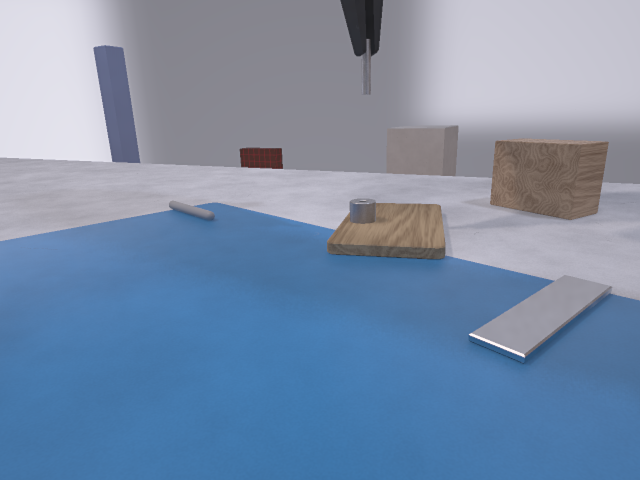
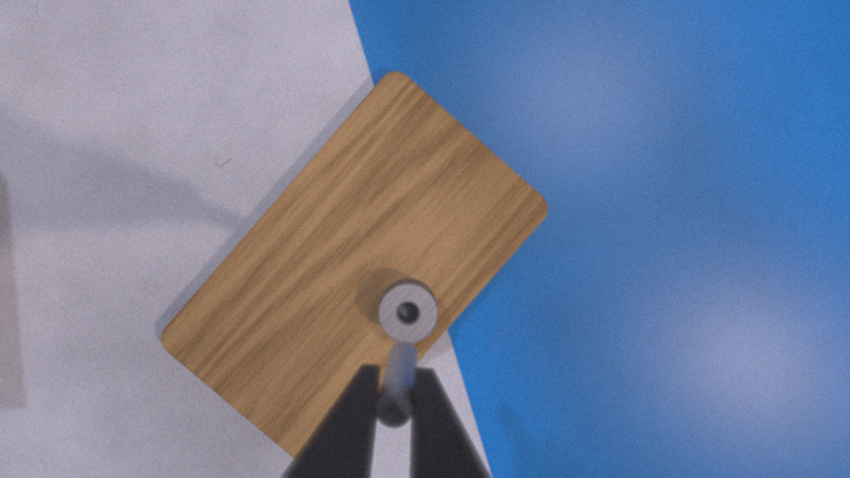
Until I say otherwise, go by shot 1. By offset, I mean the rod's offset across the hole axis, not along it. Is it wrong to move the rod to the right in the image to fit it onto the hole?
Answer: Yes

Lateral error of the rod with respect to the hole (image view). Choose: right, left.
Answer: Right

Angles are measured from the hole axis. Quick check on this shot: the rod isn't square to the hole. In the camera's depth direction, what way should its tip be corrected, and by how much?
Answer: Away from the camera, 4°

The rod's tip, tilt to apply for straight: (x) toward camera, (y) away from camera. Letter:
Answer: y

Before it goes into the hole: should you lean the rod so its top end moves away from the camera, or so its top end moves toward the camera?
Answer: toward

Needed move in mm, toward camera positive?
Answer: -1.8 mm

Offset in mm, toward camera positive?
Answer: 1.8 mm
